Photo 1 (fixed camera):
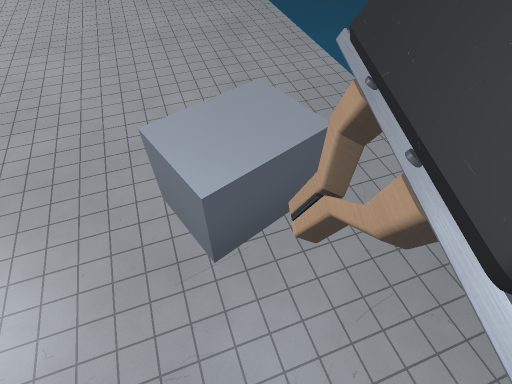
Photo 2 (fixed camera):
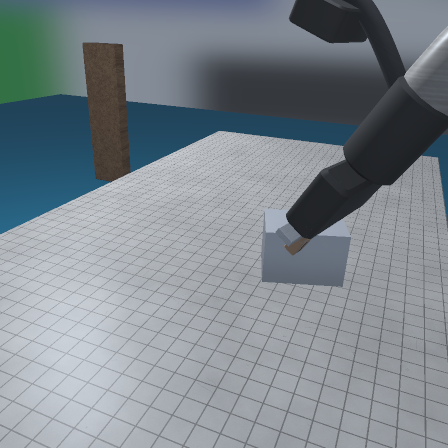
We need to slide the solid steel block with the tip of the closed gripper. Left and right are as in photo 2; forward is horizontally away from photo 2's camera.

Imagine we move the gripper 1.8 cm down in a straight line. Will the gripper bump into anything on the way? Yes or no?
No
